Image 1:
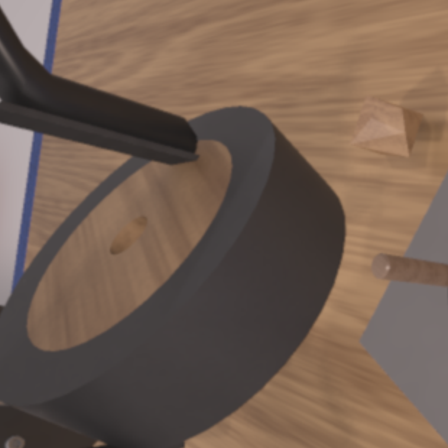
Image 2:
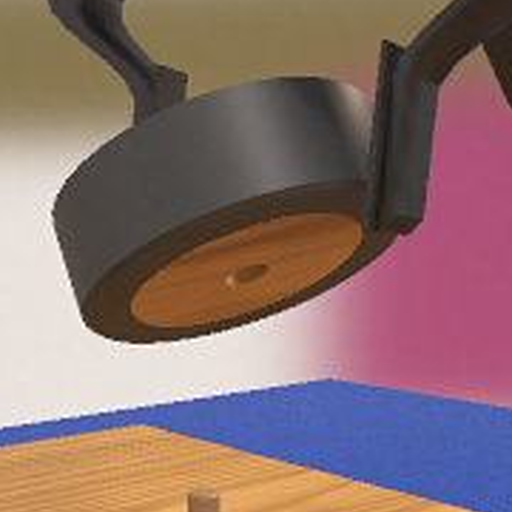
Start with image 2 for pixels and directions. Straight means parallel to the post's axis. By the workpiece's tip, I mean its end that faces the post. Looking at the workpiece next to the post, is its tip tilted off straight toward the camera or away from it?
Its tip is tilted off toward the camera.
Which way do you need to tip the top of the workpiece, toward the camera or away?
toward
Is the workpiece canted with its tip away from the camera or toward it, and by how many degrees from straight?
Tip toward the camera, 24.1°
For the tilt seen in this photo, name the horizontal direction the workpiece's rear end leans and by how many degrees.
Left, 17.6°
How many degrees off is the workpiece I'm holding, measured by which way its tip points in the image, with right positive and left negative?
17.6°
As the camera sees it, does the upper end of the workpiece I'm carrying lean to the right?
No
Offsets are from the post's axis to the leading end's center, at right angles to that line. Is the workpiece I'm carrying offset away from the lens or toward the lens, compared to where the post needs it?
It's offset toward the lens.
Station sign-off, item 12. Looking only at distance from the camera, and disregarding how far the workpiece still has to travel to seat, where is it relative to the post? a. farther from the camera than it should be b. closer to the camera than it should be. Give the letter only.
b
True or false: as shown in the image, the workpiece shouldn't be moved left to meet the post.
False
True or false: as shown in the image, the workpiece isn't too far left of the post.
True
